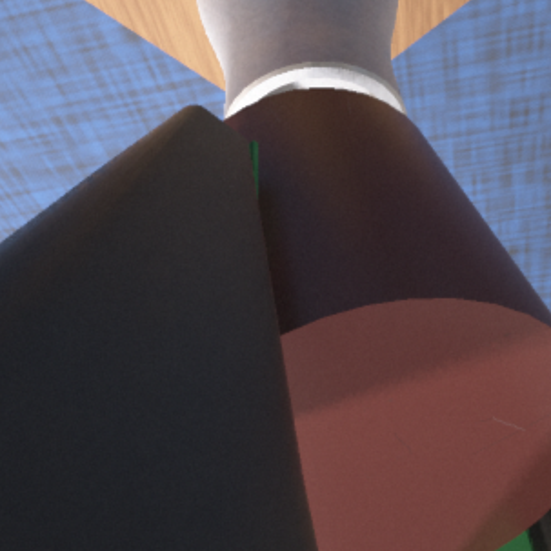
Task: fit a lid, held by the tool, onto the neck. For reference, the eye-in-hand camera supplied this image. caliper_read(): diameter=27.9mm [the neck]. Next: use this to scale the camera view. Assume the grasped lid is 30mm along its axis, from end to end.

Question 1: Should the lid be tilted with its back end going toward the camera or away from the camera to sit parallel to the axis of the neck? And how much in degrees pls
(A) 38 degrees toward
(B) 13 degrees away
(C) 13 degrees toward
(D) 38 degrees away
B

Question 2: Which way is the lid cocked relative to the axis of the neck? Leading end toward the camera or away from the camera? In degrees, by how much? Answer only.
Away, 13 degrees

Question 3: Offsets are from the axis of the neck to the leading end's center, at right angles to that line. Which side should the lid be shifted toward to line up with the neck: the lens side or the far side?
the far side
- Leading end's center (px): (308, 205)
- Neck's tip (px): (315, 136)
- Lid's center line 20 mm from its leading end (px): (349, 345)
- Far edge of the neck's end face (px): (321, 192)
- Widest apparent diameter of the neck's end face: 178 px
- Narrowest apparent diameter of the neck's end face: 125 px
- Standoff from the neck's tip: 0.0142 m
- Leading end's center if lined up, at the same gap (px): (326, 216)
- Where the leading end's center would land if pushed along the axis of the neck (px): (300, 125)
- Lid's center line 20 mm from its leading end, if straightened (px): (325, 377)
